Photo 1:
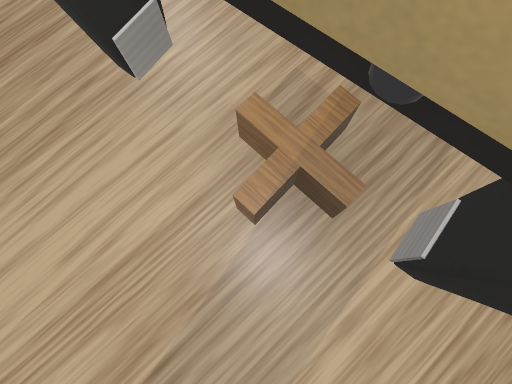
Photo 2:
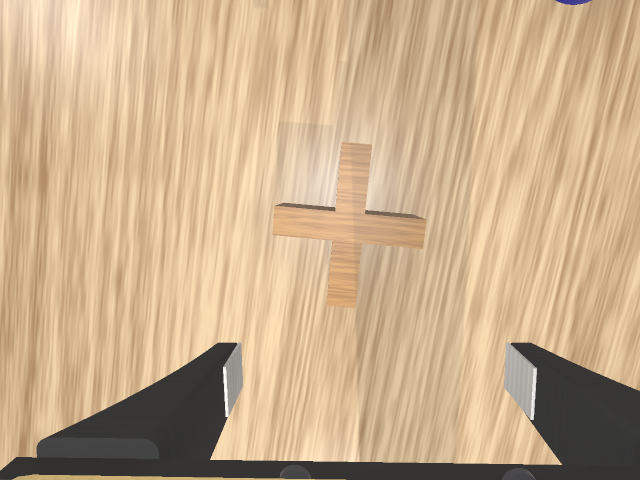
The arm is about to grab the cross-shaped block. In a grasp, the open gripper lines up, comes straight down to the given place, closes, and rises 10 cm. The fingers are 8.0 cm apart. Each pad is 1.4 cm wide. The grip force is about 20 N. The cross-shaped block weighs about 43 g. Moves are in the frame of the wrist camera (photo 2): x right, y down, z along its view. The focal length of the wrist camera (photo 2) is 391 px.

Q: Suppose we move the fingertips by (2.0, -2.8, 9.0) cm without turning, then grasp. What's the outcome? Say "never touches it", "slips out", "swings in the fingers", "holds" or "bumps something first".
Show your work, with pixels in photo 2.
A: Open fingertips: (311, 259) and (462, 258)
Their height above the table: 2.0 cm
Way in: clear.
The fingers overlap it by 1.5 cm from their tips.
Width at the pads: 1.7 cm
Once gripped, the pads press on it head-on.
Weight: about 43 g
Center of mass: (347, 223), 1.9 cm horizontally from the middle of where it's gripped
The pads can hold that.
Answer: holds
